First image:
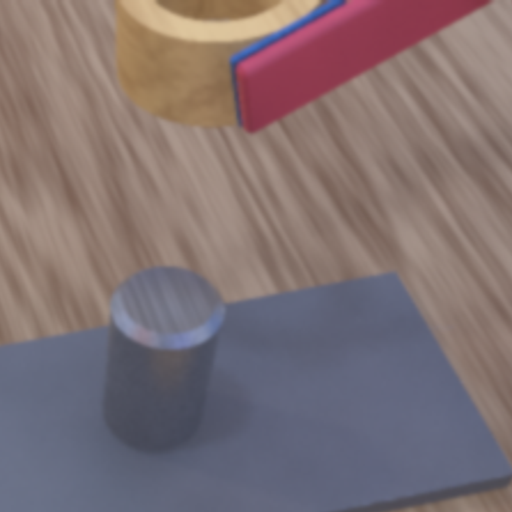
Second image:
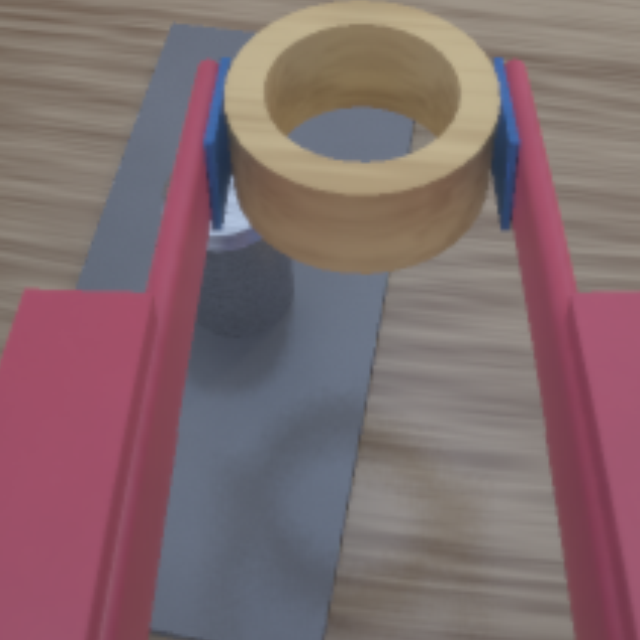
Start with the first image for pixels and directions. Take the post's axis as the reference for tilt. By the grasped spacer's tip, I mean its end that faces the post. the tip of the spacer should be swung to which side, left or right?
left
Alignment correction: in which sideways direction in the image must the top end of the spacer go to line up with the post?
Right
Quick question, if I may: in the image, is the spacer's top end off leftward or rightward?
It is off 4° leftward.
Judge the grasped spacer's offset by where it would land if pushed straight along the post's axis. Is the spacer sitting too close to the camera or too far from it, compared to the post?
Too far
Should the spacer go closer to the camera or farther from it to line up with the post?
Closer
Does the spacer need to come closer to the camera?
Yes.
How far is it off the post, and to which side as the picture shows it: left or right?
2.0 mm to the right
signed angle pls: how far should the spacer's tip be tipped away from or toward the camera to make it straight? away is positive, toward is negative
-2°
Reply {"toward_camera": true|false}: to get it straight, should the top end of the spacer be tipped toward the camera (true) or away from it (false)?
{"toward_camera": false}
